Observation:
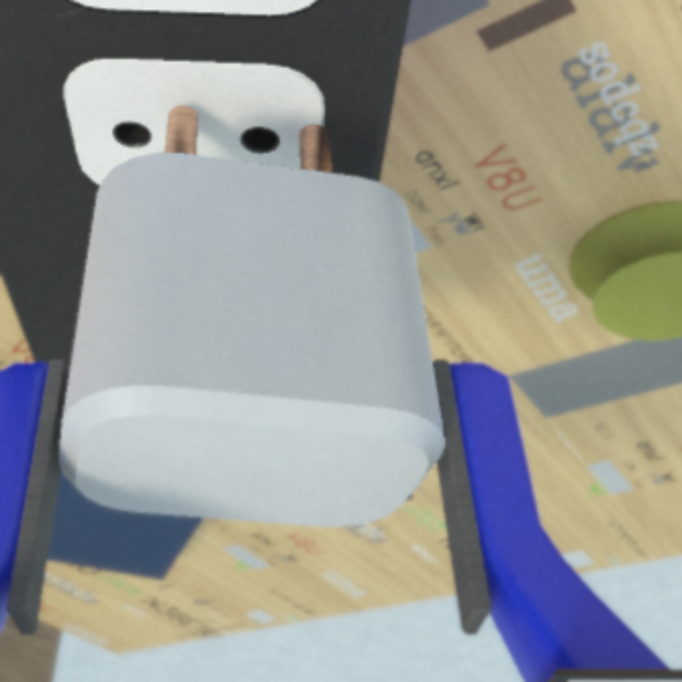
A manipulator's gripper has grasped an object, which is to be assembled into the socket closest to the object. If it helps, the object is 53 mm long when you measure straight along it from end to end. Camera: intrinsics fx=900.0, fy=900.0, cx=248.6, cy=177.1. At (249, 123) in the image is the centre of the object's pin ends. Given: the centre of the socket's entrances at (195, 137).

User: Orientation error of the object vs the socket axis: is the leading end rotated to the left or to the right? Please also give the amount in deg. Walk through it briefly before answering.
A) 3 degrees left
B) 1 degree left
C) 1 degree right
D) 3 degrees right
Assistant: Leading end at (249, 123)
50 mm back along its center line: (249, 451)
If it were straight, that would be at (221, 461)
The difference has a component of 25.4 px to the right
At about 9.35 px/mm, that's 25.4 / 9.35 = 2.7 mm
Its rear end leans asin(2.7 / 50) = 3° that way, so its leading end points to the left
Final answer: A
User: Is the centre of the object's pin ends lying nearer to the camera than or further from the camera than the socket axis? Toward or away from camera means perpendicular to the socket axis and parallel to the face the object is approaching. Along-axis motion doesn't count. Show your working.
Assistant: Leading end at (249, 123), socket at (195, 137)
Gap along the axis ≈ 0.7 mm
Pushed straight in, it lands at (249, 119)
Its miss has a component of 23.5 px nearer to the camera
Scale that way ≈ 4.65 px/mm
Offset = 23.5 / 4.65 = 5.1 mm
Final answer: nearer
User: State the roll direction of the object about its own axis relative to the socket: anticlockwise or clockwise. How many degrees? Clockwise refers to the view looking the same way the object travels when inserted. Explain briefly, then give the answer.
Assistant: Across its leading end, its midline runs from (168, 112) to (327, 134)
Matched to the socket, that would run from (168, 123) to (329, 123)
So it's rolled about 11° clockwise
Final answer: clockwise, 11 degrees
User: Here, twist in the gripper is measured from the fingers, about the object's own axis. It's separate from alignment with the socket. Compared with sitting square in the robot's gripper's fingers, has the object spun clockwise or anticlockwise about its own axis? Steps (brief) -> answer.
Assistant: Across its leading end, its midline runs from (168, 112) to (327, 134)
Square in the fingers, that would run from (168, 123) to (329, 123)
So it's rolled about 11° clockwise
Final answer: clockwise
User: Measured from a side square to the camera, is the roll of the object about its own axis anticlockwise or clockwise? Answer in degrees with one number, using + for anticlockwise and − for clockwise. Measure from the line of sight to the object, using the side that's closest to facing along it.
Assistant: -11
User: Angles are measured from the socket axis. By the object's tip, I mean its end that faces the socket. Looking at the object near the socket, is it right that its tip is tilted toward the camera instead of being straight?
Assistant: No
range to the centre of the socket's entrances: 13.4 cm
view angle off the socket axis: 48 degrees
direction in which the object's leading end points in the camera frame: [0.00, -0.73, 0.68]
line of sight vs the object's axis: 44 degrees
